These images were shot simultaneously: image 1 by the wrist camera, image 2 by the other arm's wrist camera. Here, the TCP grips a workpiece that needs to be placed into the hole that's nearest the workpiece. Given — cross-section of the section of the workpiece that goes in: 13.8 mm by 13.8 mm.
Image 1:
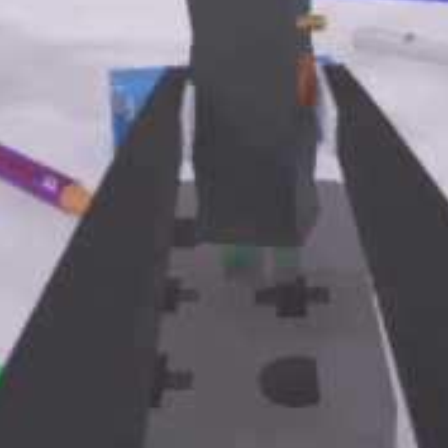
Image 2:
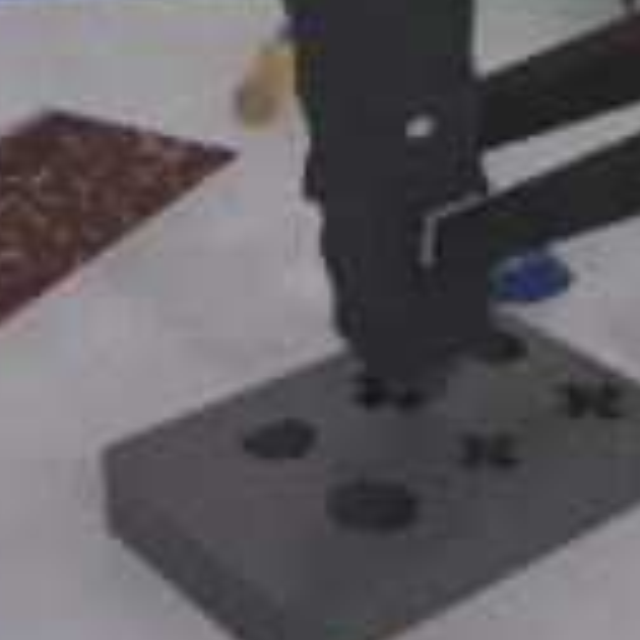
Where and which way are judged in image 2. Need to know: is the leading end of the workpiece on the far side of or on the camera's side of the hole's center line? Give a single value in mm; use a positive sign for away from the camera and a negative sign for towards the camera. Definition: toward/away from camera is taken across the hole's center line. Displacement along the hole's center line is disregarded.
-3
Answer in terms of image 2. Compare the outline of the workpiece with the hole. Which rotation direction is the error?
Clockwise
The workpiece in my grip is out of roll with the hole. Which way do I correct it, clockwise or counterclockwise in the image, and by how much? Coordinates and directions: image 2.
Counterclockwise, by 14°.
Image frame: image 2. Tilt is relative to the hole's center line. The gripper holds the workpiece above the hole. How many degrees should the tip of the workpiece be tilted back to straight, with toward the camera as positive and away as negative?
+9°
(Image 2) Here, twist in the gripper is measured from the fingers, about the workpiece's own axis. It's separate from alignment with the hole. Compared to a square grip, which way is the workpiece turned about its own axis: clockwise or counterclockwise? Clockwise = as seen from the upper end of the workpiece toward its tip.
Clockwise
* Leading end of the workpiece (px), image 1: (262, 277)
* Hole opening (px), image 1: (291, 295)
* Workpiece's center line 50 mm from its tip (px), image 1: (252, 17)
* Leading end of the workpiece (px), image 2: (419, 378)
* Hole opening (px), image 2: (390, 390)
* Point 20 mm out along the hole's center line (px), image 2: (394, 289)
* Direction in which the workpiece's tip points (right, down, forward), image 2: [0.11, 0.74, 0.66]
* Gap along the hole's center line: 5 mm
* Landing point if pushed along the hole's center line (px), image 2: (418, 401)
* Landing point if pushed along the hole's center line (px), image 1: (262, 299)
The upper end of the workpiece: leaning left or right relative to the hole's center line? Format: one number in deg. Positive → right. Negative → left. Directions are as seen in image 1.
-1
